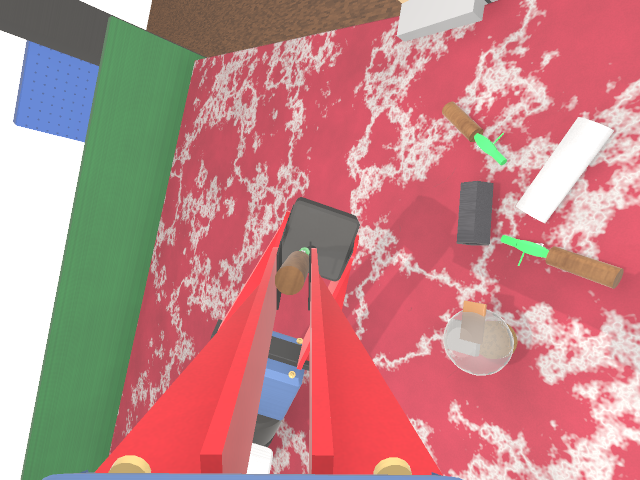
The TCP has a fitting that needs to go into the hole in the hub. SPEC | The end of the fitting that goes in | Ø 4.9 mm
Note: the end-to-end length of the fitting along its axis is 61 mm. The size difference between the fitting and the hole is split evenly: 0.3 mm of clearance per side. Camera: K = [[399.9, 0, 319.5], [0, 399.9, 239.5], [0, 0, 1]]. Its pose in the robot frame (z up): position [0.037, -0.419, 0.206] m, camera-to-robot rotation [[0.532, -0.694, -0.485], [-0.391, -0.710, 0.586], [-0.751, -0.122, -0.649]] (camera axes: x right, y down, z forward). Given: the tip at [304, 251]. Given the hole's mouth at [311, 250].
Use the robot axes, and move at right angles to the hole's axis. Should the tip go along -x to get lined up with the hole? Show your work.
Move right ≈ 3.5 mm, along [0.53, -0.39, -0.75]
Move toward the bottom of the picture ≈ 0.0 mm, along [-0.79, -0.56, -0.27]
x: 3.5 × 0.53 + 0.0 × -0.79 = 1.9 mm
Answer: No
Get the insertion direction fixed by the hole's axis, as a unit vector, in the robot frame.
[-0.31, 0.73, -0.61]
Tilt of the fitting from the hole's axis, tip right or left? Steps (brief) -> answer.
Tip at [304, 251]
50 mm back along its center line: [293, 273]
If it were straight, that would be at [299, 284]
The difference has a component of 6.2 px left
At about 2.57 px/mm, that's 6.2 / 2.57 = 2.4 mm
Its tail end leans asin(2.4 / 50) = 3° that way, so its tip points right
Answer: Right
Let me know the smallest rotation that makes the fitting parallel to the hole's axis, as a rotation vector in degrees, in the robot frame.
[5, -1, -3]
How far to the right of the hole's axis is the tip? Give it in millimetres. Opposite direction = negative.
-3.5
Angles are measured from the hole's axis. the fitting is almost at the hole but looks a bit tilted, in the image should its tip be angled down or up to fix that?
its tip should be angled up.
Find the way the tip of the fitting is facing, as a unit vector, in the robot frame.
[-0.35, 0.66, -0.66]
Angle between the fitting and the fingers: 9 degrees
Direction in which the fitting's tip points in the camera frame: [0.05, -0.14, 0.99]
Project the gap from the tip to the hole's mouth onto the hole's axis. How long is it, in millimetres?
Can't tell exactly when looking along the axis: roughly 0 to 12 mm. A look from the side would settle it.
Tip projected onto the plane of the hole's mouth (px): [305, 250]
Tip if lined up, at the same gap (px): [311, 251]
